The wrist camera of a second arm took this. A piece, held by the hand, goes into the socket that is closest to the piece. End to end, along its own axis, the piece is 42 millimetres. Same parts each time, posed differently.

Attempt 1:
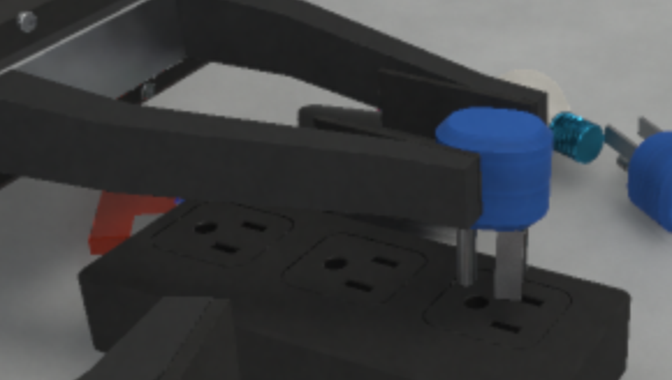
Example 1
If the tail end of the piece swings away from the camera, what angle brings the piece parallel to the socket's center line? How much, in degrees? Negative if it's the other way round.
-5
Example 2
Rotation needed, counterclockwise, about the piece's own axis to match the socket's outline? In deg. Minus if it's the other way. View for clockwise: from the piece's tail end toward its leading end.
-20
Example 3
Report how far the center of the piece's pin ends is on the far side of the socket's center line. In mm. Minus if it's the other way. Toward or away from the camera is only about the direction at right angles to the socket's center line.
1
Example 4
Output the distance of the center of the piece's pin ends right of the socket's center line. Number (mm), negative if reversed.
-2
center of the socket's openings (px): [498, 307]
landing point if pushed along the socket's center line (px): [489, 305]
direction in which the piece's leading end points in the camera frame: [-0.06, 0.88, 0.47]

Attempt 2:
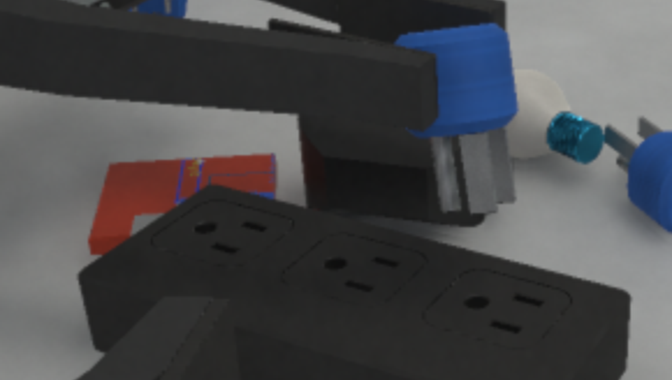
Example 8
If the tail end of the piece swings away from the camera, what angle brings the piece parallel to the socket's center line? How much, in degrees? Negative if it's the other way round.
-20
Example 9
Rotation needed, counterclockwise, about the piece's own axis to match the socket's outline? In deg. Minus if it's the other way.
-8
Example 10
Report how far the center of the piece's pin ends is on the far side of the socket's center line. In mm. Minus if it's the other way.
3
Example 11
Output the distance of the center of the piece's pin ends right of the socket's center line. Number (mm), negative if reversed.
-5
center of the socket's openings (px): [498, 307]
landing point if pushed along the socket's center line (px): [475, 300]
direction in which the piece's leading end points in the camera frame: [0.12, 0.97, 0.23]

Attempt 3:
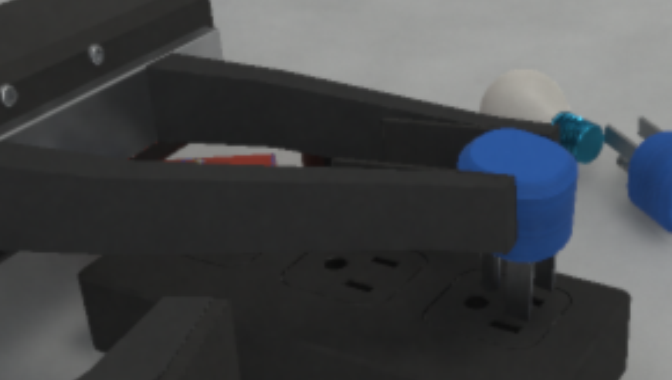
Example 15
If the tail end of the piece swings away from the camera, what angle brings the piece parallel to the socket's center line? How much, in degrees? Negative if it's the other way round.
9
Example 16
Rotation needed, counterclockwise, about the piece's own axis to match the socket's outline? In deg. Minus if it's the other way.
1
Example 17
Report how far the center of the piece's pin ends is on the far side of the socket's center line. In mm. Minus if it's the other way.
1
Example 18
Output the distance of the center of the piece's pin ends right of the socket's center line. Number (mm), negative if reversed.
3
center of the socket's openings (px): [498, 307]
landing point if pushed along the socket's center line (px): [510, 303]
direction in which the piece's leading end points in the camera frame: [-0.08, 0.75, 0.66]

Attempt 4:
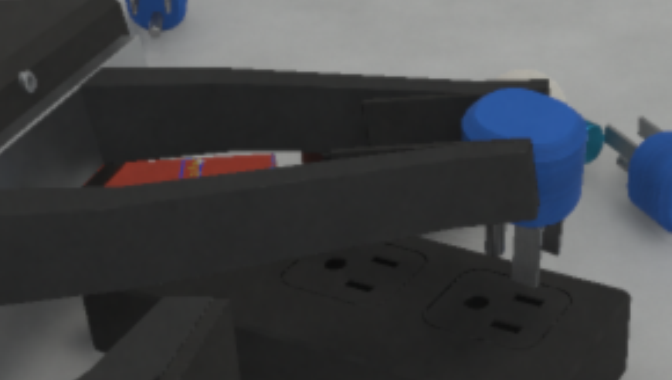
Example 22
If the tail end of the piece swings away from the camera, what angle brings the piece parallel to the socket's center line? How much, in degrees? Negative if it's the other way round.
11
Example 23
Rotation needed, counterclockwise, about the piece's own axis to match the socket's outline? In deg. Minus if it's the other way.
-1
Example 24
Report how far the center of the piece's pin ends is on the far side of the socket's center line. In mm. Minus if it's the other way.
-2
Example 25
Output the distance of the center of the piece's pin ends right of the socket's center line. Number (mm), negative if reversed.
5
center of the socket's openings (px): [498, 307]
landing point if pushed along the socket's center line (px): [516, 312]
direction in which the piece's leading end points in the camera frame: [-0.08, 0.73, 0.68]

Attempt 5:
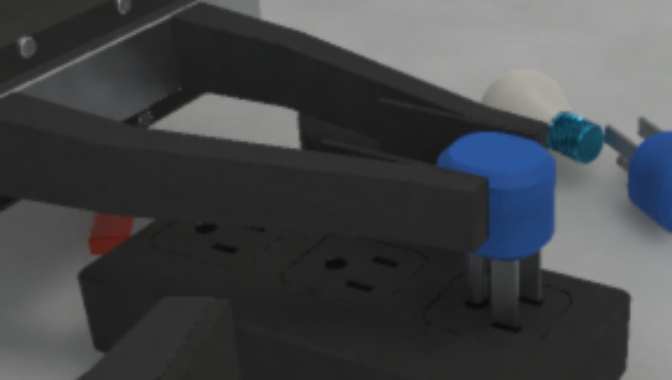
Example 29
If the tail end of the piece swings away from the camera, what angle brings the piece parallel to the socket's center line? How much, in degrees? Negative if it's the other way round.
0
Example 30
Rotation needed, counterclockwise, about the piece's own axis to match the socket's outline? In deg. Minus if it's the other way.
0
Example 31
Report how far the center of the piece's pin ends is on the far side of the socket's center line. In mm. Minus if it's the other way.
0
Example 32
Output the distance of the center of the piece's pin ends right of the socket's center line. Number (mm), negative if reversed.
0
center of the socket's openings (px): [498, 307]
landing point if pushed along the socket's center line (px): [498, 307]
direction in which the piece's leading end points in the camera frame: [-0.03, 0.84, 0.54]

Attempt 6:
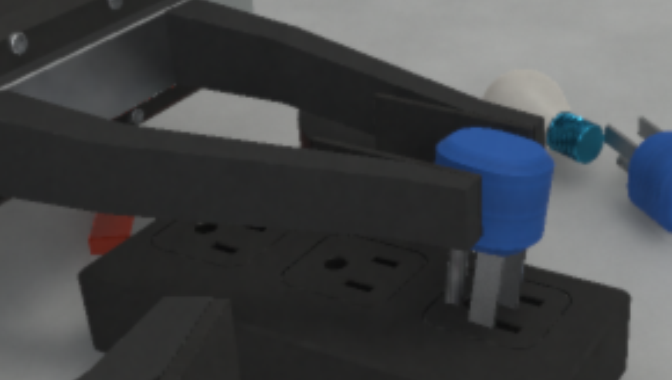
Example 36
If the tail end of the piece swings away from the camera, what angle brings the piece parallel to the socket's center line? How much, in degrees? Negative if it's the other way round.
-8
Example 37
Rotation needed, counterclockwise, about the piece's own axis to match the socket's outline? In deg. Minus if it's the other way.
0
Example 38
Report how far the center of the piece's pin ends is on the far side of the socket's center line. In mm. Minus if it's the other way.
-5
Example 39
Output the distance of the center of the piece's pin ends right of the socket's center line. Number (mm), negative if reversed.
-6
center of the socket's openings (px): [498, 307]
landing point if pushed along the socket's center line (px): [474, 319]
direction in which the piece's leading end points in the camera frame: [-0.16, 0.90, 0.41]

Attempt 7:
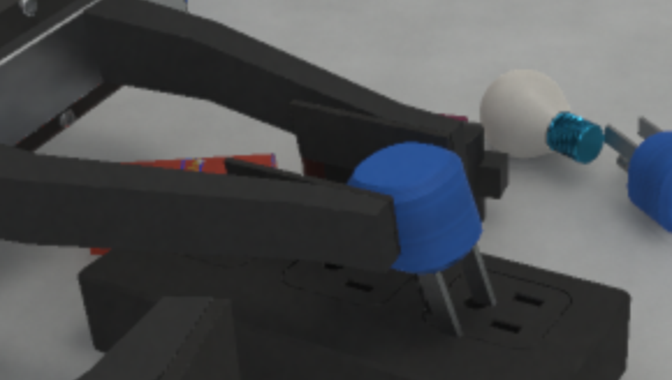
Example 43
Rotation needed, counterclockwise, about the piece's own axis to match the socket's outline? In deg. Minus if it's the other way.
14
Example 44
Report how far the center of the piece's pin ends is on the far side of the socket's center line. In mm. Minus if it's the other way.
-5
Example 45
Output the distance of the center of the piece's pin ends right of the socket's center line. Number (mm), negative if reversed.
-11
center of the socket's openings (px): [498, 307]
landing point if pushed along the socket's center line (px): [453, 321]
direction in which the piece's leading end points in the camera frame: [0.23, 0.81, 0.54]

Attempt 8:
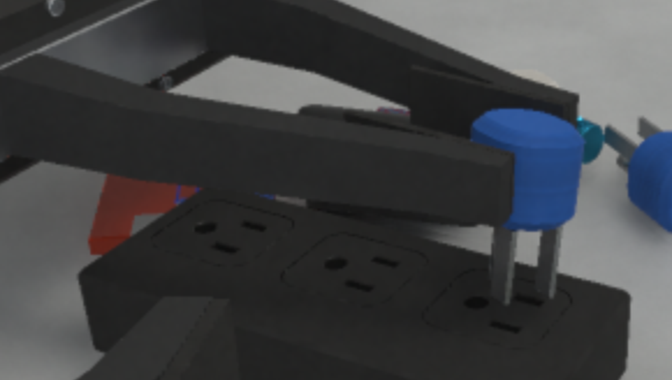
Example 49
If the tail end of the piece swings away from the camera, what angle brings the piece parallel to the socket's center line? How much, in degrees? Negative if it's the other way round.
-11
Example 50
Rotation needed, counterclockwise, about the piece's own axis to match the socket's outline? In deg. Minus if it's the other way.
31
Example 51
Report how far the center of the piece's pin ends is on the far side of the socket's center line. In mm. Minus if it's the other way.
-1
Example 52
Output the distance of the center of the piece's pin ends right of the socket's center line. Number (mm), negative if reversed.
3
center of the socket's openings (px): [498, 307]
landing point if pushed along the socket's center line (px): [510, 309]
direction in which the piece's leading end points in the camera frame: [-0.12, 0.93, 0.36]
